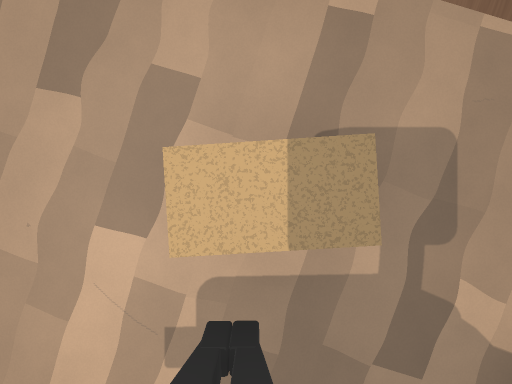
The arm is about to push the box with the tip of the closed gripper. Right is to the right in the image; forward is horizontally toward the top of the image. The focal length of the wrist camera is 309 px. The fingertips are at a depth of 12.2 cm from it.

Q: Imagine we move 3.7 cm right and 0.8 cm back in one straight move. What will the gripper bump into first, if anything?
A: Nothing
